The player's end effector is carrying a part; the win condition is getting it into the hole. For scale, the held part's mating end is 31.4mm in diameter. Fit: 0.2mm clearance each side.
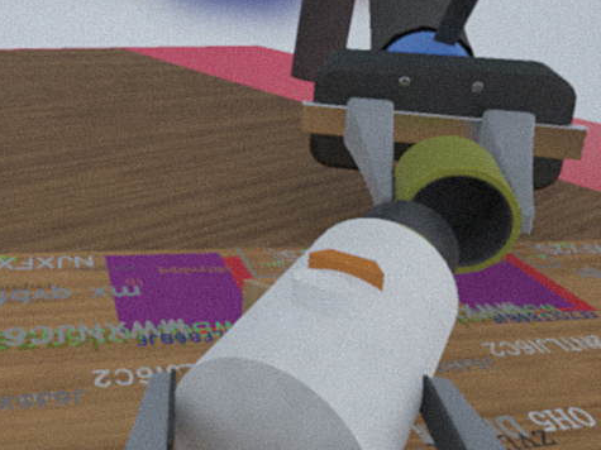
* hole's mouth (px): (457, 222)
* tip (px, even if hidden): (406, 245)
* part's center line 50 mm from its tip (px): (354, 323)
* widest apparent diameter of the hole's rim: 102 px
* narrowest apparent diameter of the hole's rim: 87 px
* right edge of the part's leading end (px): (456, 243)
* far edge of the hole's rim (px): (466, 264)
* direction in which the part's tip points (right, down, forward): [0.53, -0.26, 0.81]
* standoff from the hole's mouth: 19.7 mm
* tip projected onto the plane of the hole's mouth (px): (403, 219)
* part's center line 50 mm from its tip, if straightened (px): (419, 339)
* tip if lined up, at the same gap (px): (466, 248)

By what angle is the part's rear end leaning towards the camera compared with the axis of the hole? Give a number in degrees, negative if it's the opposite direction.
+5.8

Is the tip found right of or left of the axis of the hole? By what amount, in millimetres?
left, 16.8 mm

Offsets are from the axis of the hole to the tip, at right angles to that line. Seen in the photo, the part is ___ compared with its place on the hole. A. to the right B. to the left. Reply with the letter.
B

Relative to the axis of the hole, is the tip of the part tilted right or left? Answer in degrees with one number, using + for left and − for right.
-16.5

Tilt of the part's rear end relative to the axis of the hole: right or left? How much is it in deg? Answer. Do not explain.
left, 16.5°
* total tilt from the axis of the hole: 17.5°
